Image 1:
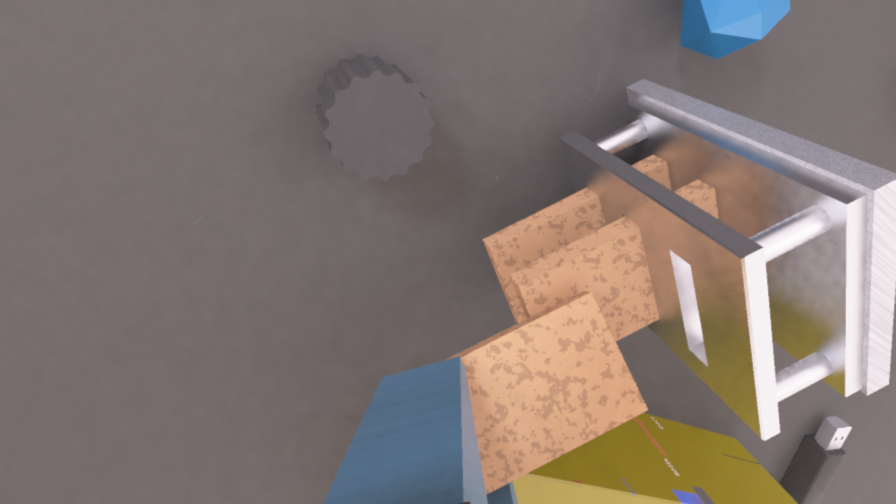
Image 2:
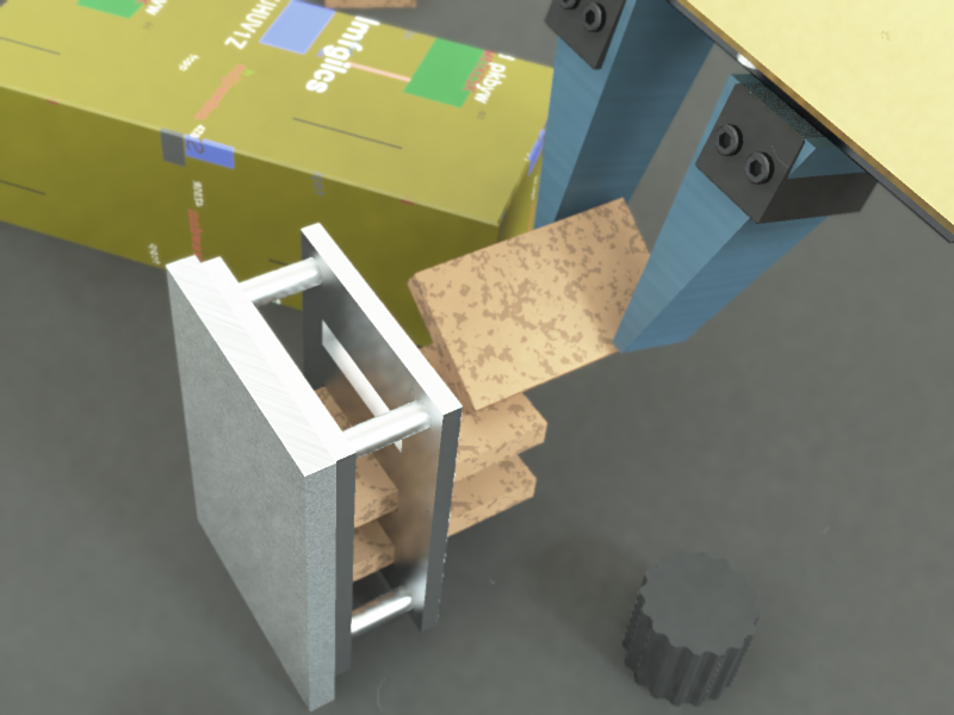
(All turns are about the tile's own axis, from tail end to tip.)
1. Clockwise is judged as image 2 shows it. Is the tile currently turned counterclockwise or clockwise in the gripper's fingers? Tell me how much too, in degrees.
Clockwise, 30.9°
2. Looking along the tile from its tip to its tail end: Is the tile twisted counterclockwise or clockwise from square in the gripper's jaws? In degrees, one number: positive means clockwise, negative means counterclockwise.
30.9
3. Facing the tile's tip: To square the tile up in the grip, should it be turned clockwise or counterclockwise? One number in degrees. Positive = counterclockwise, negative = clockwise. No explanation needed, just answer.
30.9
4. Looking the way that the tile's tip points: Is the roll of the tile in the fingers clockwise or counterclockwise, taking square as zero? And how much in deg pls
Counterclockwise, 30.9°
